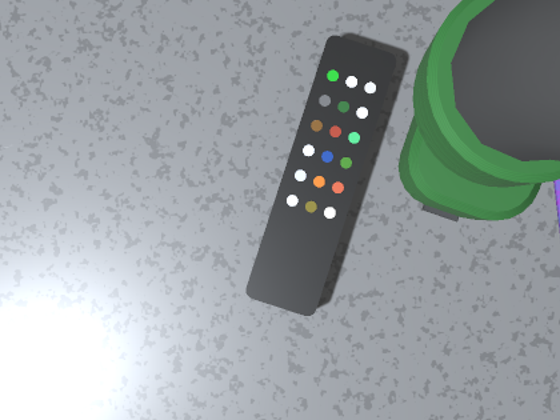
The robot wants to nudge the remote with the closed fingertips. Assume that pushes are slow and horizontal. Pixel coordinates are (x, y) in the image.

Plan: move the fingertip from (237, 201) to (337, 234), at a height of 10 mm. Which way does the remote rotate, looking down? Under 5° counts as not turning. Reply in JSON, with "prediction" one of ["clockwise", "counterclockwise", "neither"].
{"prediction": "counterclockwise"}
